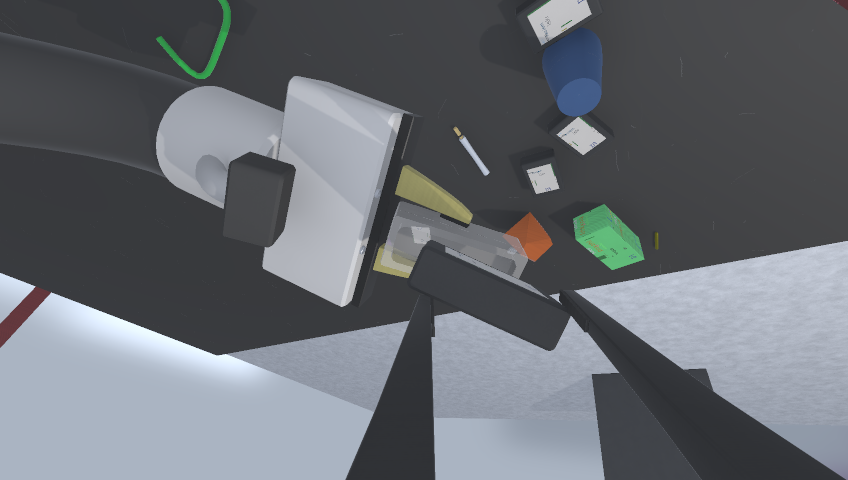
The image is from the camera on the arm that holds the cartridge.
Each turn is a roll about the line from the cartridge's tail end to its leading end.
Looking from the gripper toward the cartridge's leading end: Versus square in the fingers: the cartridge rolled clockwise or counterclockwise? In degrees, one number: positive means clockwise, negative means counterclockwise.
26
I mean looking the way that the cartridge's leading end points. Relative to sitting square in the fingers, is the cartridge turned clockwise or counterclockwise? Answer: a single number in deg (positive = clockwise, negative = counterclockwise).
26
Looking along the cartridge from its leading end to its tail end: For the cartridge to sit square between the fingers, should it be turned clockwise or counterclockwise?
Clockwise
